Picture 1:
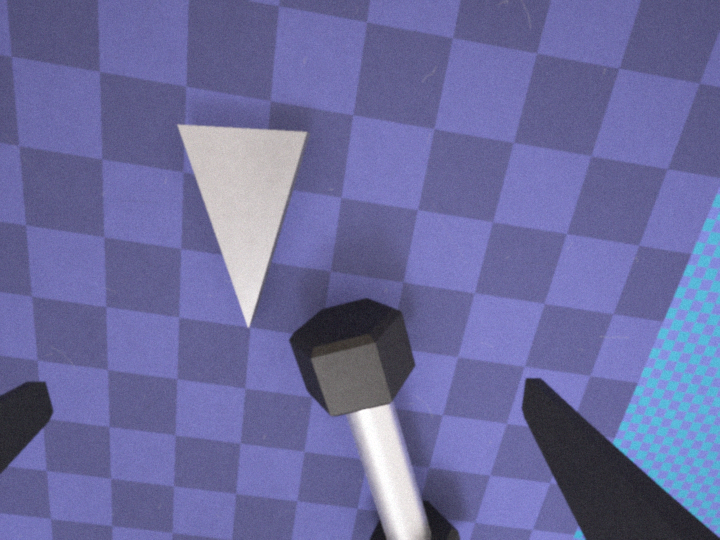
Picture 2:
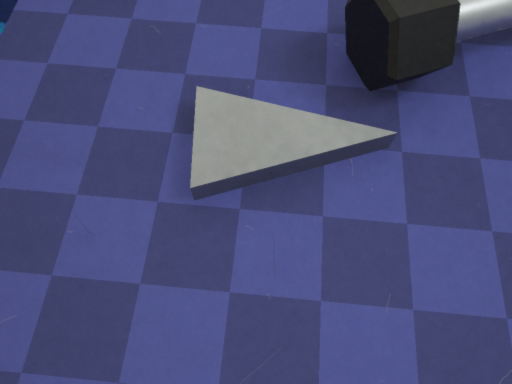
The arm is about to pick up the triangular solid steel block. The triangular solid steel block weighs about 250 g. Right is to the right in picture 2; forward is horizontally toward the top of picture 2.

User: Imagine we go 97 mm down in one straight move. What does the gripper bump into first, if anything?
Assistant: Nothing
